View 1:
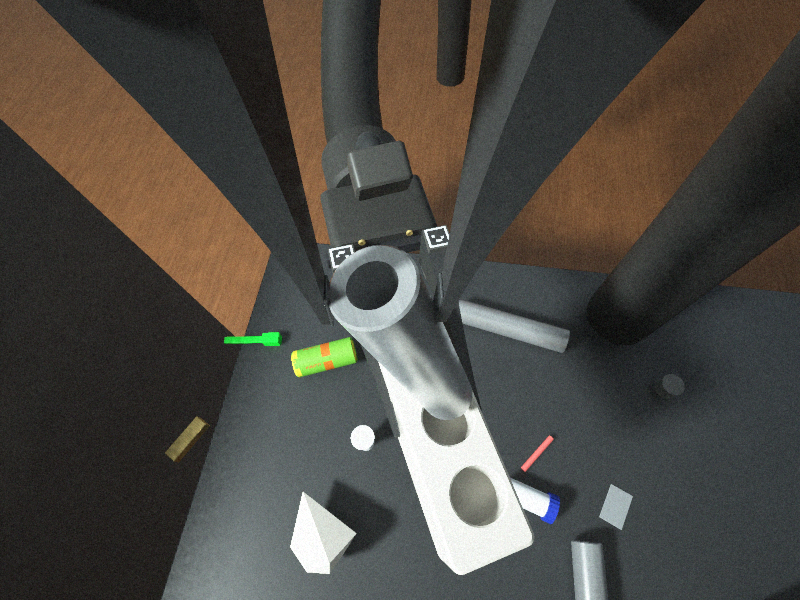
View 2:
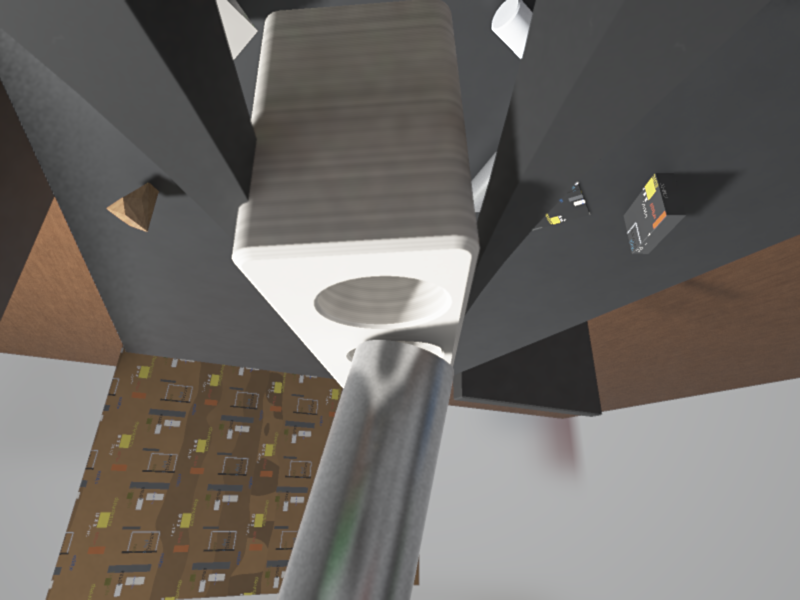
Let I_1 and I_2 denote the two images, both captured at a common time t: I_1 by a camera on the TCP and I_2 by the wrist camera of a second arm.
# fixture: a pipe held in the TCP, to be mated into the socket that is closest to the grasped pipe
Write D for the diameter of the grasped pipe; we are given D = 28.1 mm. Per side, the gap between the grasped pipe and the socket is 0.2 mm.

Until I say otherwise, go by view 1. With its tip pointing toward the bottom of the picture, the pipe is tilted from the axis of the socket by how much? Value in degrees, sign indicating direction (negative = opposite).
0.4

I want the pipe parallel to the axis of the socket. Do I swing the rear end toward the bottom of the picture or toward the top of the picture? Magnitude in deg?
down, 0.4 deg

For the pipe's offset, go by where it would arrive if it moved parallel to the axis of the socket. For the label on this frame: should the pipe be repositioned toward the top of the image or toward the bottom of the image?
Bottom

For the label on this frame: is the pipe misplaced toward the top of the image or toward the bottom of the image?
Top

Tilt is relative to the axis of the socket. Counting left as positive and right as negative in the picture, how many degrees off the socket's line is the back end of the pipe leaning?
16.4°
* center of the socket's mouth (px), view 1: [448, 417]
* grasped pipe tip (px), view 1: [446, 394]
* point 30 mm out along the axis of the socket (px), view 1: [456, 406]
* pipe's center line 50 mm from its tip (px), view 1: [428, 367]
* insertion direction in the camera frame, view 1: [-0.02, 0.44, 0.90]
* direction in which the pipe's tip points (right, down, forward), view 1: [0.26, 0.43, 0.87]
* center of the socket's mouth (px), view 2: [395, 356]
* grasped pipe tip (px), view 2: [404, 362]
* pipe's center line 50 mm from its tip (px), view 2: [352, 567]
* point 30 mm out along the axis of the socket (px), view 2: [398, 459]
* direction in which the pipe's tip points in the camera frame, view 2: [0.24, -0.85, 0.46]
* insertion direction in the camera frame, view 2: [-0.03, -0.92, 0.39]
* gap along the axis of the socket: 5.2 mm
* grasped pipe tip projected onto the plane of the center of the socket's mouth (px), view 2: [403, 344]
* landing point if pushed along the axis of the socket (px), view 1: [445, 396]

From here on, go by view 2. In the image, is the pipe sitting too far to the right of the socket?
Yes

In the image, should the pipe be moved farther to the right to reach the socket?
No

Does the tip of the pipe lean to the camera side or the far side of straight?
It leans to the far side, by 5.3°.
